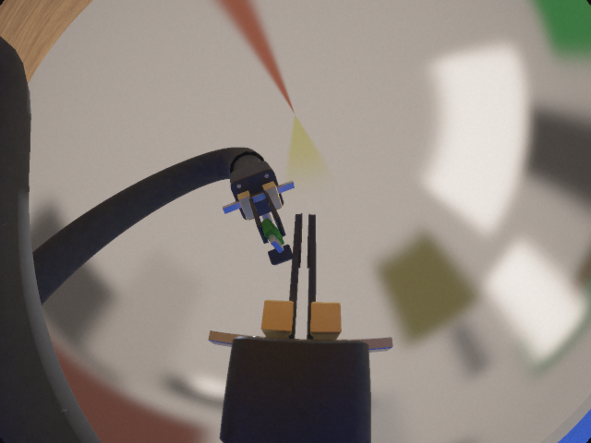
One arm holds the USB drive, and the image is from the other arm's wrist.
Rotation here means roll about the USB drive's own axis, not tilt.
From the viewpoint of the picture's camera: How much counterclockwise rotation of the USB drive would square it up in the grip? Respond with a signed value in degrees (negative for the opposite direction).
-19
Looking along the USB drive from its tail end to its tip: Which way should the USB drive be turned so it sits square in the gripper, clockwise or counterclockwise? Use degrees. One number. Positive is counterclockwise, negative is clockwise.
19
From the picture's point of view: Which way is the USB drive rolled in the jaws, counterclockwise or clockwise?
Counterclockwise
